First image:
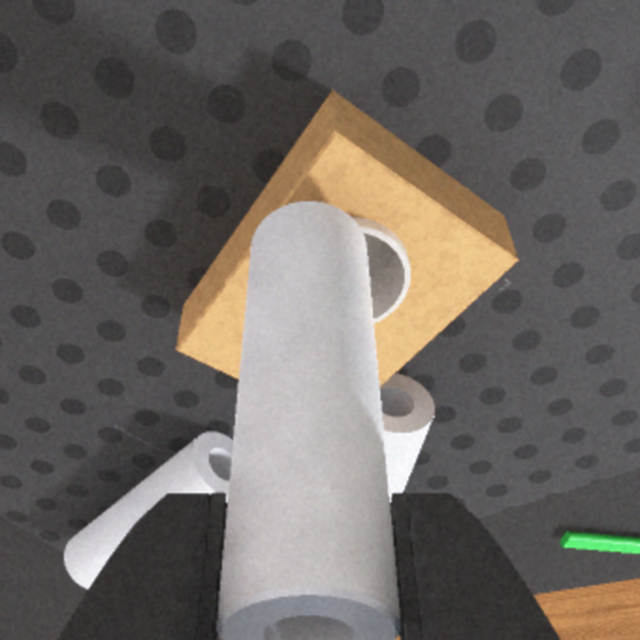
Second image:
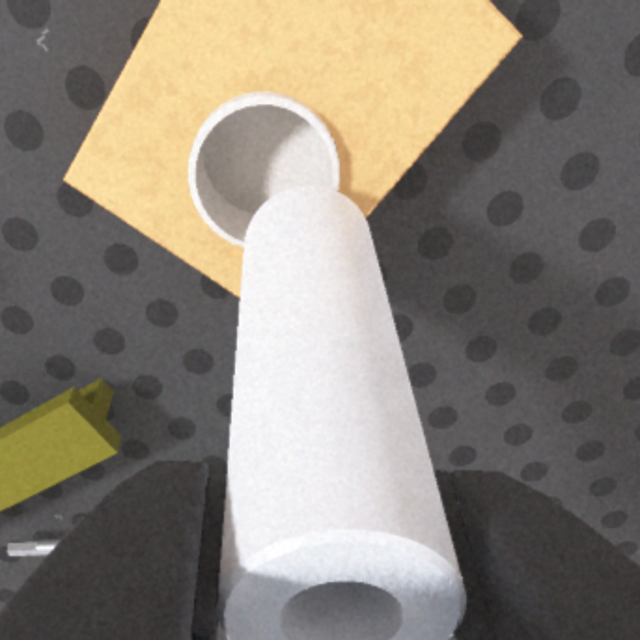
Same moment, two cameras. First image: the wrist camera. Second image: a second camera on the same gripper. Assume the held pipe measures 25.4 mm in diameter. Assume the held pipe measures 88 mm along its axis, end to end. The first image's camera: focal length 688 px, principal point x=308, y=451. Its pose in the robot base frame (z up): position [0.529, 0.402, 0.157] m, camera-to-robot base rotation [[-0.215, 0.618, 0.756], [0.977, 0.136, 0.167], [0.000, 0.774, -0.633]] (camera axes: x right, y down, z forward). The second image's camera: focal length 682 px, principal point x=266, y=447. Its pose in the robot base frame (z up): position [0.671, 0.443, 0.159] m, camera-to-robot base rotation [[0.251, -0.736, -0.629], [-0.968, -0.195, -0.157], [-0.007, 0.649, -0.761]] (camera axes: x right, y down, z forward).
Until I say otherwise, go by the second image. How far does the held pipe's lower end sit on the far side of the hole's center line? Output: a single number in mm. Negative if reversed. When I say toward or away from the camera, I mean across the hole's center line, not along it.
12.3

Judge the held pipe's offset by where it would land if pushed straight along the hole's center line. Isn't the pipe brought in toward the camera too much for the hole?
No

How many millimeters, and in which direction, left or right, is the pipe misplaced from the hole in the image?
8.1 mm, right
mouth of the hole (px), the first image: x=347, y=281
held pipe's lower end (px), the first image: x=308, y=254
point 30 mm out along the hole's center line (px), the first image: x=352, y=370
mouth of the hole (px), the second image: x=264, y=179
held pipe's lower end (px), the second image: x=307, y=249
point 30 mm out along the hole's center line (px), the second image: x=262, y=244
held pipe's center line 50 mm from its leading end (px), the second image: x=321, y=396
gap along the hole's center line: 5.6 mm
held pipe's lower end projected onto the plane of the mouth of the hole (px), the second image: x=306, y=237
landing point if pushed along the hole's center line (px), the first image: x=308, y=239

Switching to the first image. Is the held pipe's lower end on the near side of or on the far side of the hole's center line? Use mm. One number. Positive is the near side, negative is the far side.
11.9

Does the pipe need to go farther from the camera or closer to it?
Farther from the camera, by 11.9 mm.

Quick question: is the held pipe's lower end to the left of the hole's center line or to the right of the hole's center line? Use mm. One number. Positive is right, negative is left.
-8.6
